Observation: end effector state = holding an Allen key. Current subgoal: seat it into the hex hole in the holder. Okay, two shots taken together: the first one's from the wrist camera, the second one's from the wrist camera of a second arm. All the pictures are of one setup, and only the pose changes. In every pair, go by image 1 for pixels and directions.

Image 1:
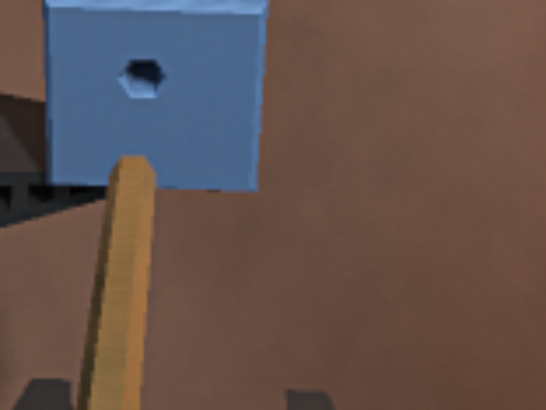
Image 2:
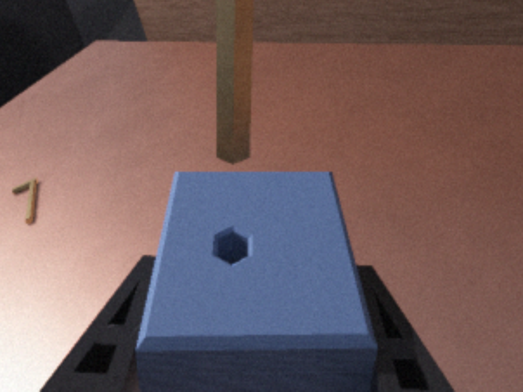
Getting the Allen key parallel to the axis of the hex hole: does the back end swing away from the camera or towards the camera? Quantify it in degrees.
0 deg

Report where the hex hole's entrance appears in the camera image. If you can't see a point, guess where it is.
[143, 79]

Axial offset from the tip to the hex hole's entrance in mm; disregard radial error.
20.6 mm

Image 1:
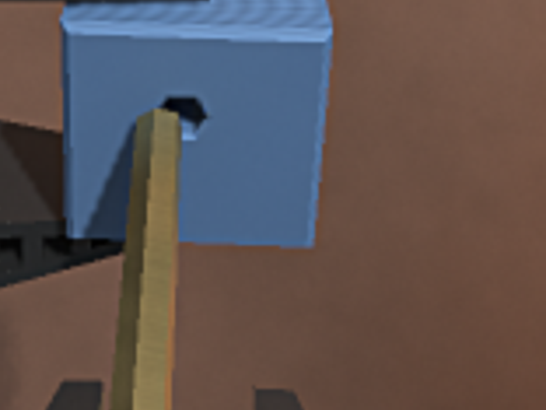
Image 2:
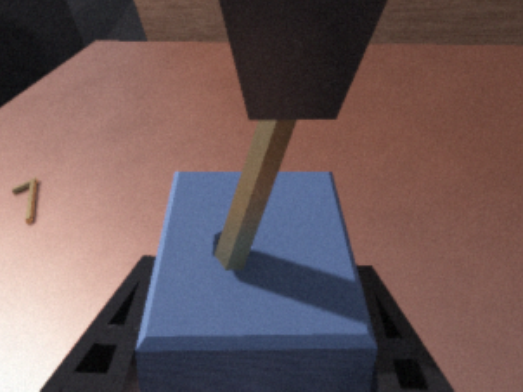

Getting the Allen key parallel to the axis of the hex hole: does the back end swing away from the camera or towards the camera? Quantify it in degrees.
towards, 14 deg

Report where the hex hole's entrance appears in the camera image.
[181, 118]

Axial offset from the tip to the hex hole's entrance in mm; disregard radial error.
0.8 mm

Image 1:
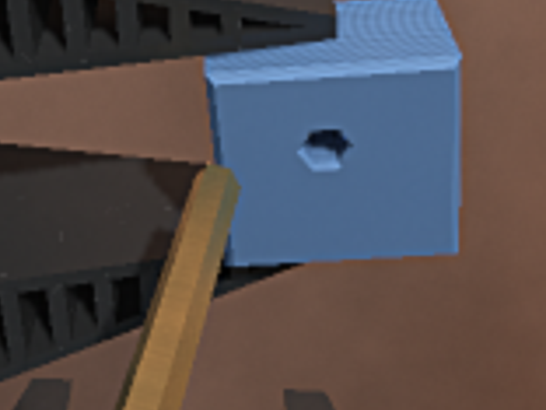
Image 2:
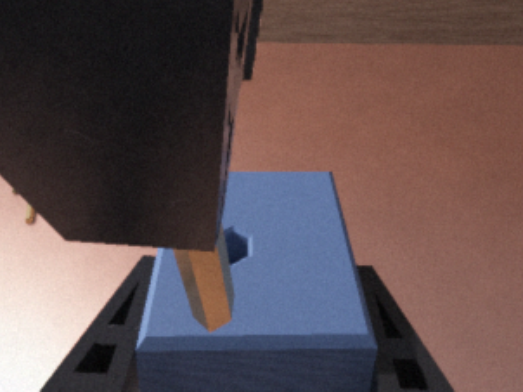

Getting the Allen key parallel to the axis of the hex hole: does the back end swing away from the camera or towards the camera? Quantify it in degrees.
away, 5 deg

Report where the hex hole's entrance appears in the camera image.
[325, 150]

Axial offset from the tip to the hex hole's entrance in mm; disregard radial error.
6.6 mm

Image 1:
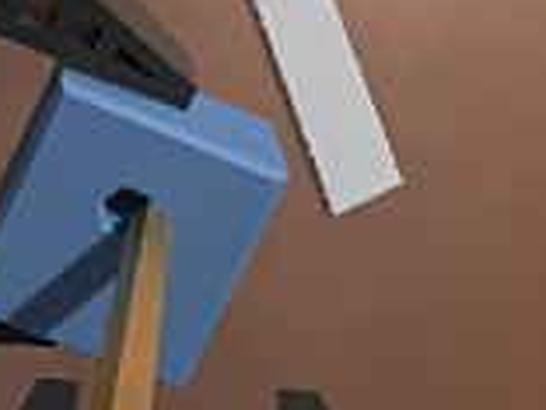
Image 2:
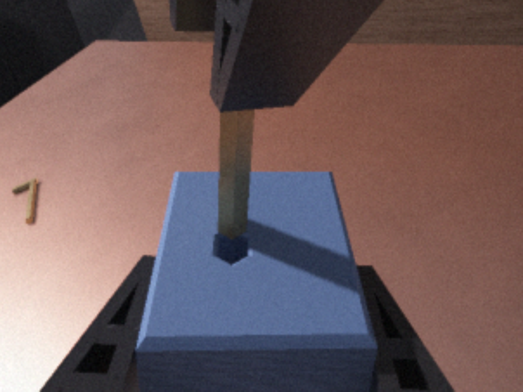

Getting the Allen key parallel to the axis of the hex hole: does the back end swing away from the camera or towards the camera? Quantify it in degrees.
away, 2 deg

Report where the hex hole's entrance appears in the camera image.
[125, 212]

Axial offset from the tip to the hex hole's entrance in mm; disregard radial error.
0.5 mm

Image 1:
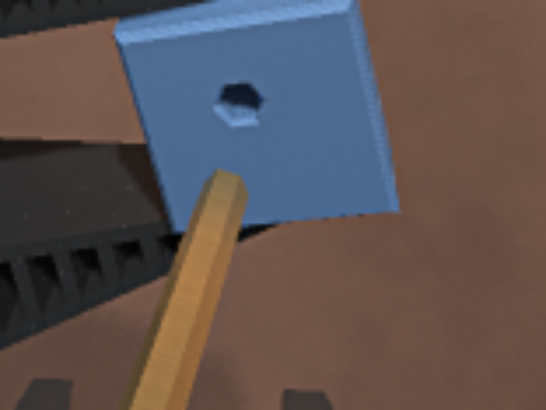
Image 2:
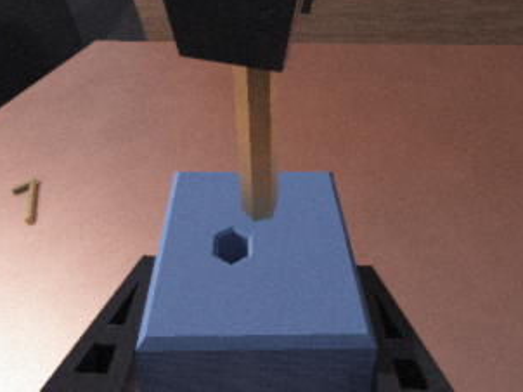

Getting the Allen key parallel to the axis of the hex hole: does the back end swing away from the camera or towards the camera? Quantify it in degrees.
0 deg

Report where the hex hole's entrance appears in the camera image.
[239, 104]

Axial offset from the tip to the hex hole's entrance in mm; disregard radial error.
11.1 mm

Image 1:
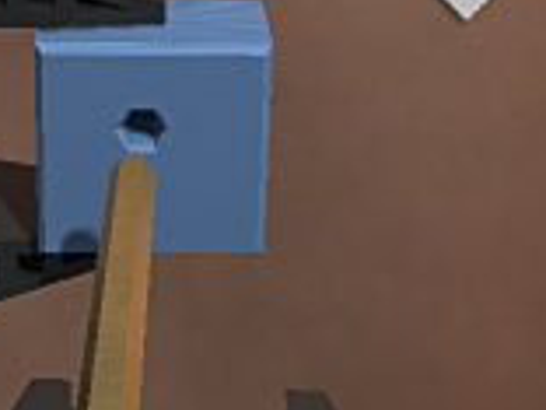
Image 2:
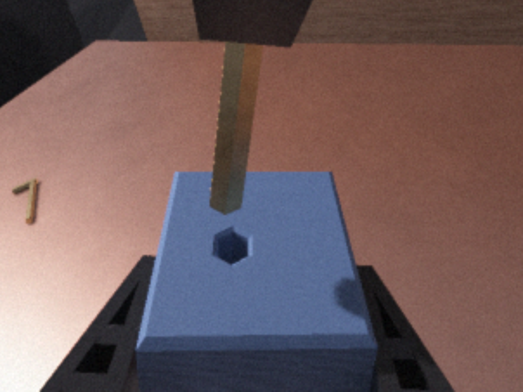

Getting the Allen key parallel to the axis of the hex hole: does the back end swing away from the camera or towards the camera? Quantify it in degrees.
towards, 5 deg

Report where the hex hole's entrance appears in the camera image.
[142, 130]

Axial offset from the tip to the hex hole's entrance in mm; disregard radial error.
11.2 mm
